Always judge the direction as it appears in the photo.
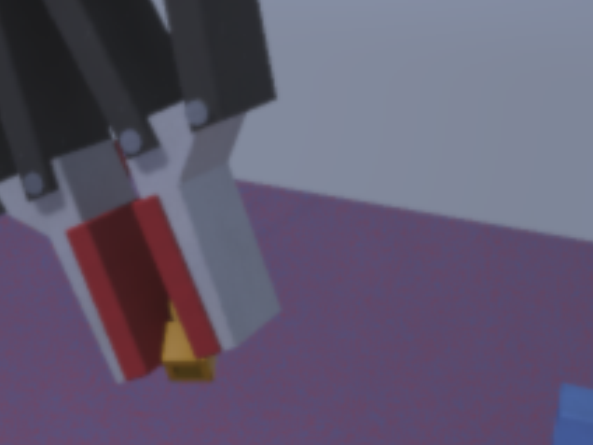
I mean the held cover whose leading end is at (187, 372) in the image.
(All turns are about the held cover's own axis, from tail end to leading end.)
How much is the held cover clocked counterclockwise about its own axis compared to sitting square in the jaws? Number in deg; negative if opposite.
-23
